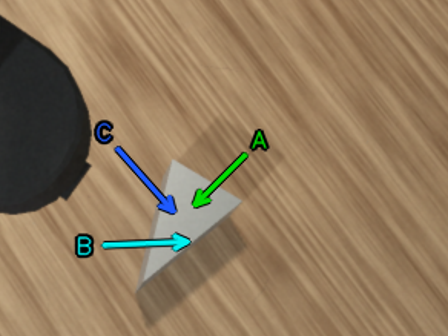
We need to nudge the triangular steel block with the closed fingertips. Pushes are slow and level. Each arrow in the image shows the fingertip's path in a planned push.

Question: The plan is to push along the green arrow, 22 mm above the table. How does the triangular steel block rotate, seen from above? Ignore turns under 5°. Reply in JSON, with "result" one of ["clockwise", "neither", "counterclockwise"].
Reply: {"result": "neither"}
